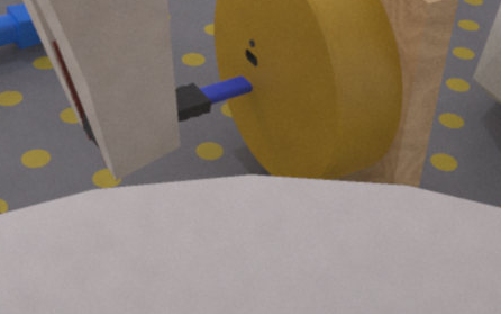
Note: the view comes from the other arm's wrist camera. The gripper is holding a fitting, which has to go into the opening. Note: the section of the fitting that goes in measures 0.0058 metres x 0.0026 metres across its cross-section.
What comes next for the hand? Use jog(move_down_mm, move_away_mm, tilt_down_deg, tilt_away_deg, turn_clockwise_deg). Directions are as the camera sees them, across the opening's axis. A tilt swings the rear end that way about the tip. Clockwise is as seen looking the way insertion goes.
jog(-6.0, -5.3, -2, 6, -2)

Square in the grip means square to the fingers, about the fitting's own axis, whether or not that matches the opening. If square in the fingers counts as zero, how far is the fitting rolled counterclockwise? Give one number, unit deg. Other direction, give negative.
-2
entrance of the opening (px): (251, 57)
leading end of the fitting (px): (246, 83)
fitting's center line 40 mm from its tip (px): (105, 126)
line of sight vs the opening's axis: 63°
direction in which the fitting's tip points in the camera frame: [0.80, -0.18, 0.57]

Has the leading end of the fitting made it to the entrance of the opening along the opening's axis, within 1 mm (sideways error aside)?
yes
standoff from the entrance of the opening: 0.6 mm
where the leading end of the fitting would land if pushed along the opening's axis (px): (248, 83)
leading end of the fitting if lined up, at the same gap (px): (249, 58)
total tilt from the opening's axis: 6°
